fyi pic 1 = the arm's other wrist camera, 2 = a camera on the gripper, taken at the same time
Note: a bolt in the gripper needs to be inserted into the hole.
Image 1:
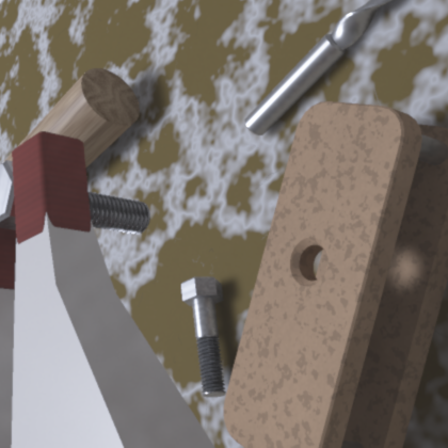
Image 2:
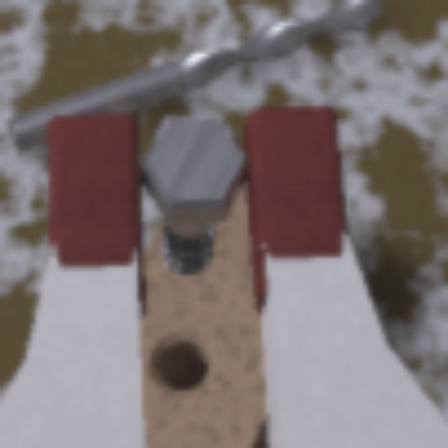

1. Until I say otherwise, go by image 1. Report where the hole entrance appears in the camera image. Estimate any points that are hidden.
[308, 261]
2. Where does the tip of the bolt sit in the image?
[140, 218]
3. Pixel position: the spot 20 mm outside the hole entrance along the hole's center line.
[234, 244]
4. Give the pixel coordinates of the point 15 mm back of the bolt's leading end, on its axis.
[71, 206]
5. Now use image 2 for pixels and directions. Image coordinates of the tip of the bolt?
[187, 252]
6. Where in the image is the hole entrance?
[183, 363]
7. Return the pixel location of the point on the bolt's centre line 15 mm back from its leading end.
[191, 210]
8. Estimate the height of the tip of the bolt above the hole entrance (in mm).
44.1
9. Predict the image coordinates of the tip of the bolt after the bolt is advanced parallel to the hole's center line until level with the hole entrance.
[198, 363]
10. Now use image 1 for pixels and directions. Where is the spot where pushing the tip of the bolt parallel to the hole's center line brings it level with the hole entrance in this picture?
[317, 259]
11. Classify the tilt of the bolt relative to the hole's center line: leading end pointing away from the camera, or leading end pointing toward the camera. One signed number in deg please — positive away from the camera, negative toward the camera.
+5
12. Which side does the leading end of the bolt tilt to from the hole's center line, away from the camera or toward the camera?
Away
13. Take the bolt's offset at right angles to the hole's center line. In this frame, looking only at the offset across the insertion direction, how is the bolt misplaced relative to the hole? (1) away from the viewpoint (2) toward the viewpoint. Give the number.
2
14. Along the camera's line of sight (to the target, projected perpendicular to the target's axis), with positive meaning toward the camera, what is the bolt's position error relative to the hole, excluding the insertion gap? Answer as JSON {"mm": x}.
{"mm": 2.0}
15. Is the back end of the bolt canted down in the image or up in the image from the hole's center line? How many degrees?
2° down
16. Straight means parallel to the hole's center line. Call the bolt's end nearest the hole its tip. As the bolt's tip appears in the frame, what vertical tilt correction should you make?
Tip tilted down
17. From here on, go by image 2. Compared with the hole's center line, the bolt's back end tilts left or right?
Right
